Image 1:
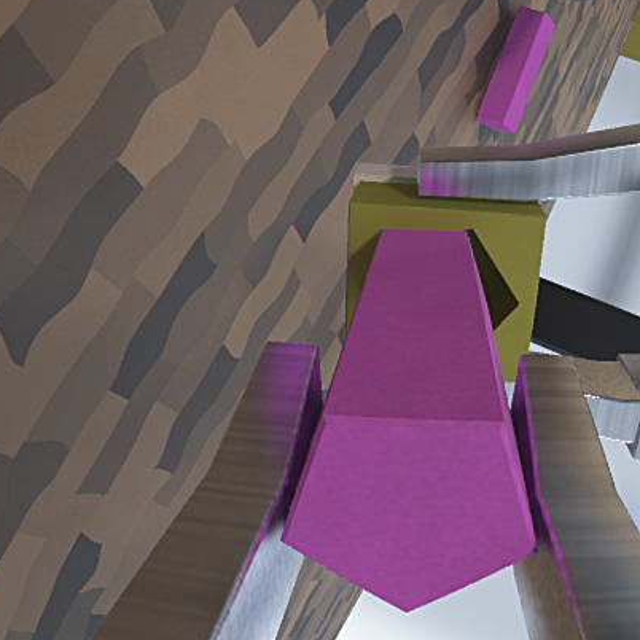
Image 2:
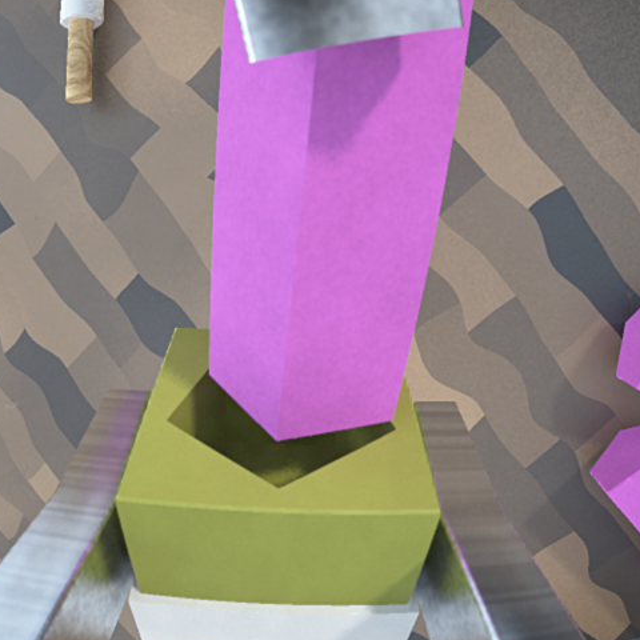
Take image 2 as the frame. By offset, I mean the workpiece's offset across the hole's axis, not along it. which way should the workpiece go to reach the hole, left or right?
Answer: left

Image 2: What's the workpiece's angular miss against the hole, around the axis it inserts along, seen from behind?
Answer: 16 degrees clockwise

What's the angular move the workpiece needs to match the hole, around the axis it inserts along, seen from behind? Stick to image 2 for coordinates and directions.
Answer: 16 degrees counterclockwise

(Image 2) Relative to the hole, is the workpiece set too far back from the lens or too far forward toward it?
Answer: Too far back from the lens, 4 mm.

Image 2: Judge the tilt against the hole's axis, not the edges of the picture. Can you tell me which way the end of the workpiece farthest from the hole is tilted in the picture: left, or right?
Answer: Right
